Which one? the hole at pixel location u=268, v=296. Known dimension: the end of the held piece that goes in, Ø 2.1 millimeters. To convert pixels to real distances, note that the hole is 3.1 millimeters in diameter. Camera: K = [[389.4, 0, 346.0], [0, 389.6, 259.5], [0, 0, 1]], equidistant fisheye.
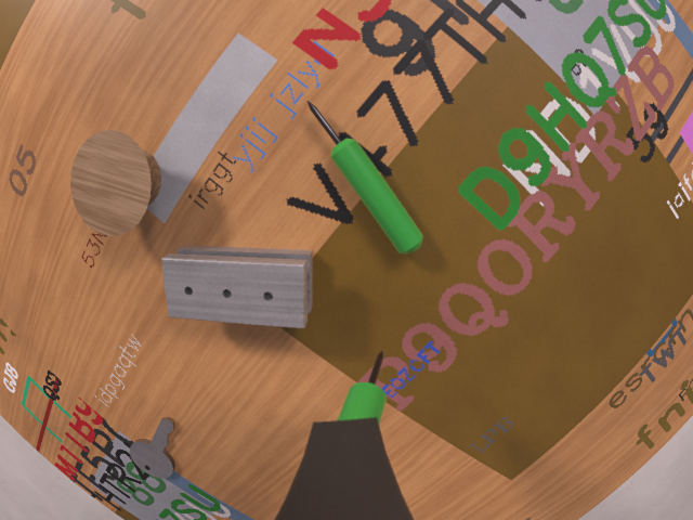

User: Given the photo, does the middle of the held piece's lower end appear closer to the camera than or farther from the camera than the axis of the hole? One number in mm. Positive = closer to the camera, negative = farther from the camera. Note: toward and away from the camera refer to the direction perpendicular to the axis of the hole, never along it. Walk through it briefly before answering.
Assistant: Leading end at (382, 350), hole at (268, 296)
Gap along the axis ≈ 11.7 mm
Pushed straight in, it lands at (381, 333)
Its miss has a component of 7.8 px farther from the camera
Scale that way ≈ 2.84 px/mm
Offset = 7.8 / 2.84 = 2.7 mm
So: -2.7
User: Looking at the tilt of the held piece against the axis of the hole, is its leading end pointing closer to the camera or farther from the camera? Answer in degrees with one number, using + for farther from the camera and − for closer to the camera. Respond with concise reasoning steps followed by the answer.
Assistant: Leading end at (382, 350)
20 mm back along its center line: (367, 397)
If it were straight, that would be at (384, 388)
The difference has a component of 13.6 px farther from the camera
At about 3.26 px/mm, that's 13.6 / 3.26 = 4.2 mm
Its tail end leans asin(4.2 / 20) = 12° that way, so its leading end points closer to the camera
So: -12
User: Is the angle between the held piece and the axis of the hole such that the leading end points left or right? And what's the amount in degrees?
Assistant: right, 10°
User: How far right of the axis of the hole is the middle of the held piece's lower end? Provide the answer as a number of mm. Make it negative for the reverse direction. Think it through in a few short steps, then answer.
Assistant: Leading end at (382, 350), hole at (268, 296)
Gap along the axis ≈ 11.7 mm
Pushed straight in, it lands at (381, 333)
Its miss has a component of 119.6 px right
Scale that way ≈ 3.14 px/mm
Offset = 119.6 / 3.14 = 38.1 mm
So: 38.1
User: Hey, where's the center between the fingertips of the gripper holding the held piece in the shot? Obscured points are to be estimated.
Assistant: (350, 455)
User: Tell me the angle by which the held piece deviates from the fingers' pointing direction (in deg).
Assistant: 19°
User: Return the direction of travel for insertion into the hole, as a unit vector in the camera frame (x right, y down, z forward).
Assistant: [0.05, -0.27, 0.96]
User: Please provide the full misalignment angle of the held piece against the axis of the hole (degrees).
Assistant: 16°
